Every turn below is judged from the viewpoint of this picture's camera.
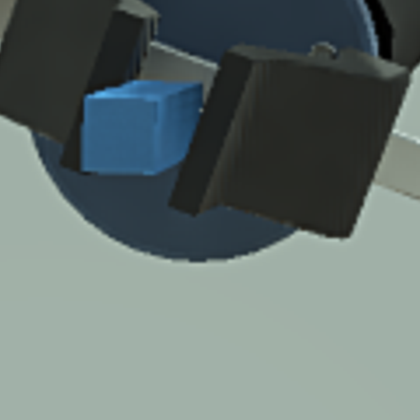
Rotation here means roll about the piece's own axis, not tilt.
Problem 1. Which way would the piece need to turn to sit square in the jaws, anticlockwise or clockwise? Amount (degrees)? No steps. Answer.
Clockwise, 19 degrees
